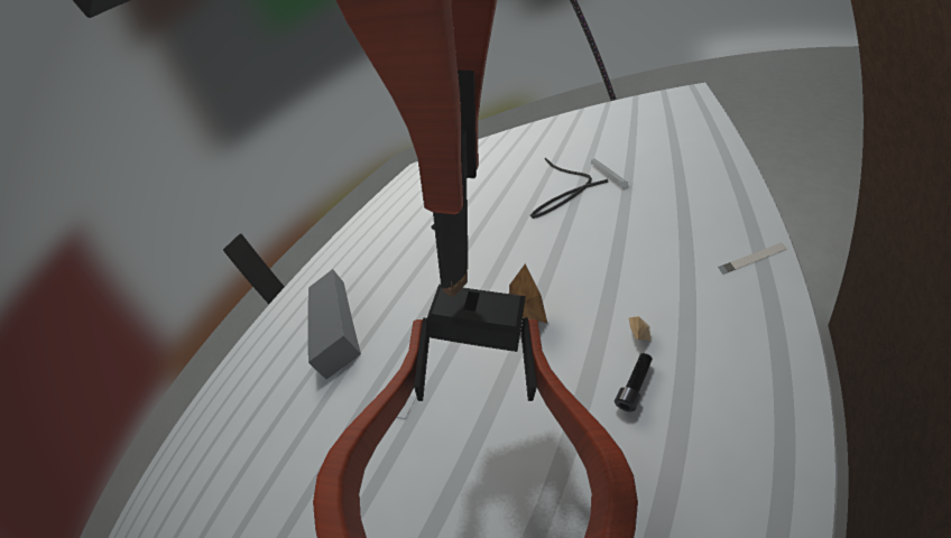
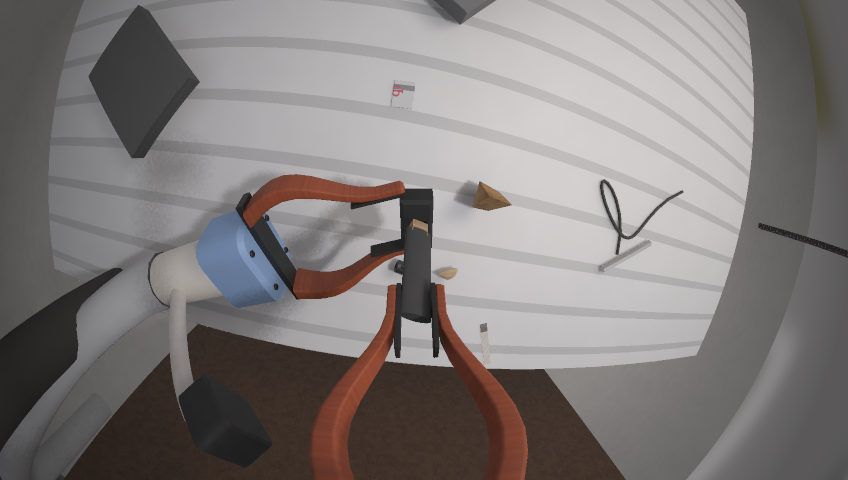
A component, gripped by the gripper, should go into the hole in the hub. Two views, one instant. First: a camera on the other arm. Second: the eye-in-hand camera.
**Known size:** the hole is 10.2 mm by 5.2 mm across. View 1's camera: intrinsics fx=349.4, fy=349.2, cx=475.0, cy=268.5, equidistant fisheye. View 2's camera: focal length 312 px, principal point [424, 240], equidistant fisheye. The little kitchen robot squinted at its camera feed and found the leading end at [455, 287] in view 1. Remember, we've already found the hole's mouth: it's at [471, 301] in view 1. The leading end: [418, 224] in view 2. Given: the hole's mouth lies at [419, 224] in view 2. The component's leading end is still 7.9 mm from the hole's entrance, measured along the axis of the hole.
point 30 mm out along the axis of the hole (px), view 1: [469, 249]
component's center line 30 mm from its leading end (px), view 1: [452, 233]
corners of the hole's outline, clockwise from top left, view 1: [468, 291], [480, 292], [475, 311], [463, 309]
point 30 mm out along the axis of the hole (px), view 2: [419, 257]
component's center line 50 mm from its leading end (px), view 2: [416, 288]
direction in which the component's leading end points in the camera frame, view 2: [0.01, -0.67, 0.74]
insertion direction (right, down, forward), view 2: [-0.03, -0.65, 0.76]
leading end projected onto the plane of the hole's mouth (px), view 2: [418, 216]
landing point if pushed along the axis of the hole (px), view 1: [456, 299]

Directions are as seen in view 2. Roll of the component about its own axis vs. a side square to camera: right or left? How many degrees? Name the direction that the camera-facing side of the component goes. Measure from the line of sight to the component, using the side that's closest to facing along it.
right, 24°

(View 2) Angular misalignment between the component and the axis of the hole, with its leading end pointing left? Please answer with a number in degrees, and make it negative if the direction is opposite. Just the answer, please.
-2

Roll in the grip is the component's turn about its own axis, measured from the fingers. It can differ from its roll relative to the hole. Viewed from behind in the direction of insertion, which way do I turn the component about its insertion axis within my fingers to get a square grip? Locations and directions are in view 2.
Anticlockwise

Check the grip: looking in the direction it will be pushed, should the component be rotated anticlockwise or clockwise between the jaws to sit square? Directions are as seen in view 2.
It should be rotated anticlockwise between the jaws.

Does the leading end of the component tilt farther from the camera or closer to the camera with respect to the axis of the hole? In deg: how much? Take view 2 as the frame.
closer, 2°

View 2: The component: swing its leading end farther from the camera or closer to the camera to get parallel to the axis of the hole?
farther

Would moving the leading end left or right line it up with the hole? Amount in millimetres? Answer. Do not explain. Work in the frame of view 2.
0 mm

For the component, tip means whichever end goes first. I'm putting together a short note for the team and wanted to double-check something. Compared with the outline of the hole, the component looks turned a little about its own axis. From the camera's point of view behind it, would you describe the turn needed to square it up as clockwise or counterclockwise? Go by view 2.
Counterclockwise

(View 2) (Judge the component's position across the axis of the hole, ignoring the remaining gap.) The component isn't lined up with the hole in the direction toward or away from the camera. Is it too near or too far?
Too near

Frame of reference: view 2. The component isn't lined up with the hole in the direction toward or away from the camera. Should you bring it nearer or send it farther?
Farther
